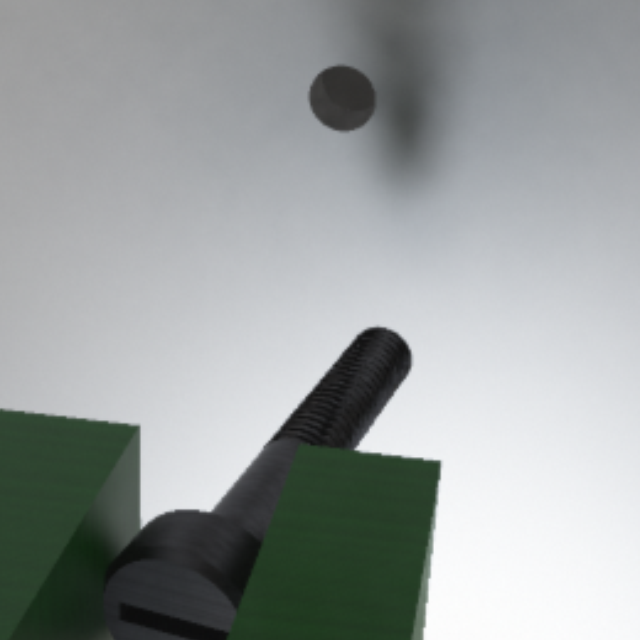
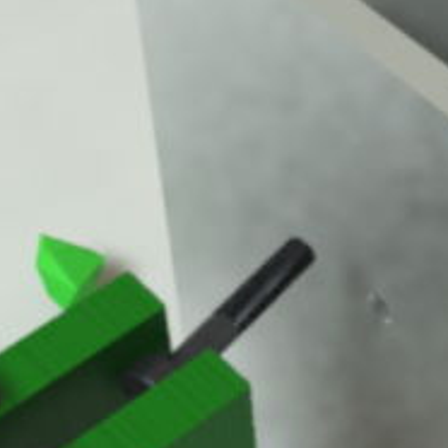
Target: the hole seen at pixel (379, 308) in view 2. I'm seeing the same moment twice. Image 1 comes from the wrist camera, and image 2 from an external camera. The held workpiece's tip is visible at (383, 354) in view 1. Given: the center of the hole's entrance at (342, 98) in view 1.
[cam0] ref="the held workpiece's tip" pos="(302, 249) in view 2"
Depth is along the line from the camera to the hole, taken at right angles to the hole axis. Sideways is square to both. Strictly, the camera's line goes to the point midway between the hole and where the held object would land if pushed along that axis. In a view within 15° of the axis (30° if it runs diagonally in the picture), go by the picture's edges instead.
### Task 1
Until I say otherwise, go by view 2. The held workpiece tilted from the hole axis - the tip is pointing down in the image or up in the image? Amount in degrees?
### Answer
Up, 9 degrees
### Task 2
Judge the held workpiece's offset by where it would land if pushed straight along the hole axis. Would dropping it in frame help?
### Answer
Yes
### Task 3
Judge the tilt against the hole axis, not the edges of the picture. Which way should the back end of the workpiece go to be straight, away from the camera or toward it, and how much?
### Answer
Away from the camera, 9 degrees.
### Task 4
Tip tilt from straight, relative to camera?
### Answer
9° away from the camera.
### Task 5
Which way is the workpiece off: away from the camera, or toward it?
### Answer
toward
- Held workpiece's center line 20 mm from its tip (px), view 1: (295, 468)
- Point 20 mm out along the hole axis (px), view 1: (302, 164)
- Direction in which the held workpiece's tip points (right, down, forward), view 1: [0.28, -0.41, 0.87]
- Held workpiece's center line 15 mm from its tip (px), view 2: (246, 304)
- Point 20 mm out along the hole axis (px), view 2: (294, 369)
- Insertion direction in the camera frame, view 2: [0.71, -0.50, 0.50]
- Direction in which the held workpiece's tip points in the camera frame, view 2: [0.54, -0.58, 0.61]
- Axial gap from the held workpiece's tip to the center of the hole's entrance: 11.7 mm
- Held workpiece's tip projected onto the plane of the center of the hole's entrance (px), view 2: (354, 214)
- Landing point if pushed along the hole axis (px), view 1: (398, 302)
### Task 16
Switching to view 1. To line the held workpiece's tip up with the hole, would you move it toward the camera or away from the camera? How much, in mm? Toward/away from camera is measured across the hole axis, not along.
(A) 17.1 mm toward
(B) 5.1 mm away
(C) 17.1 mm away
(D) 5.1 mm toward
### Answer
A
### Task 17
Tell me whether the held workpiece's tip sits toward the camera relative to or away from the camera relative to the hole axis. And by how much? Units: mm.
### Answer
Away, 17.1 mm
